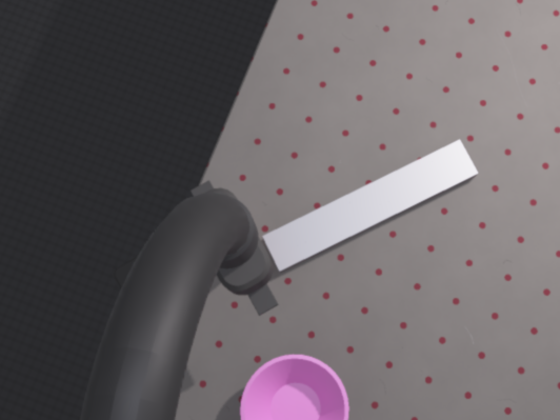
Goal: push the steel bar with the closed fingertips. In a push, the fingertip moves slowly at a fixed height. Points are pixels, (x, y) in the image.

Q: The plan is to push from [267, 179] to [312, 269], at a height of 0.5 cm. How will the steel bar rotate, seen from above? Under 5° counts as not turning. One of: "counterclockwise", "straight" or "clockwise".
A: counterclockwise
